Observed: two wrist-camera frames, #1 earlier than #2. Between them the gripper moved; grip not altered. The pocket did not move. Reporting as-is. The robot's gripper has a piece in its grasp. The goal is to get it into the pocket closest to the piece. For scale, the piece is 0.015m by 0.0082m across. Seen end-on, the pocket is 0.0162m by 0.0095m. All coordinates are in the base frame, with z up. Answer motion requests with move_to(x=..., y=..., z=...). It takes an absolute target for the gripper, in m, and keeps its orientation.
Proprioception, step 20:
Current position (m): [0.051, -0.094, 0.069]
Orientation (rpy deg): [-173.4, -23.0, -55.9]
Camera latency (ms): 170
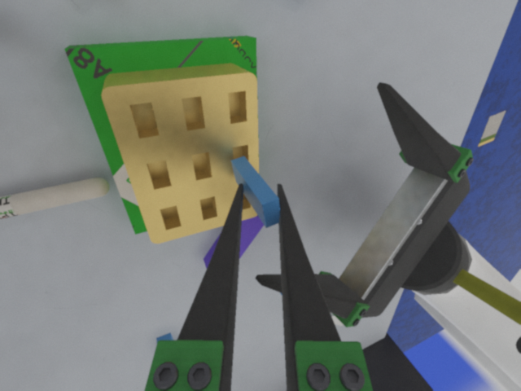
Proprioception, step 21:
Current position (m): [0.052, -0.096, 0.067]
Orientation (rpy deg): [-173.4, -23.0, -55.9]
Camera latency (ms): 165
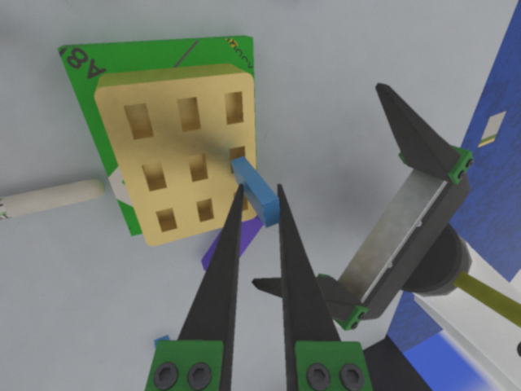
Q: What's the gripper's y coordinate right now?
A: -0.096 m
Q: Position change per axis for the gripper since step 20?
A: [0.001, -0.002, -0.002]
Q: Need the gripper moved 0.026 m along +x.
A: move_to(x=0.078, y=-0.096, z=0.067)
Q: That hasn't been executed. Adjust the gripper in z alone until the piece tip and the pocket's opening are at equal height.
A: move_to(x=0.052, y=-0.096, z=0.065)
